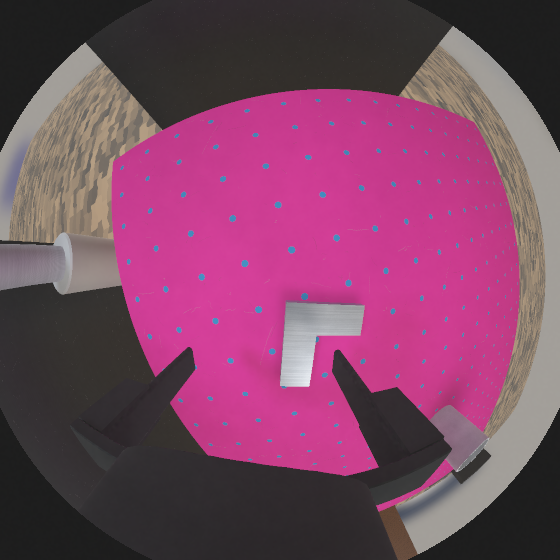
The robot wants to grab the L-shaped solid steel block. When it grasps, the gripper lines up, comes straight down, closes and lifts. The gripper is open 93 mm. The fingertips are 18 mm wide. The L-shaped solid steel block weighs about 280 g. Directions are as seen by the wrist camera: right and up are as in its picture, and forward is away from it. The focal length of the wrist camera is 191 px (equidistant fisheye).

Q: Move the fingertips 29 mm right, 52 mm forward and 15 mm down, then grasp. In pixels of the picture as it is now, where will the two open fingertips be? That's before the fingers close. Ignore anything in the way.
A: [248, 355] and [346, 352]

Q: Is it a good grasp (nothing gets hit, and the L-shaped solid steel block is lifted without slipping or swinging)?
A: Yes.
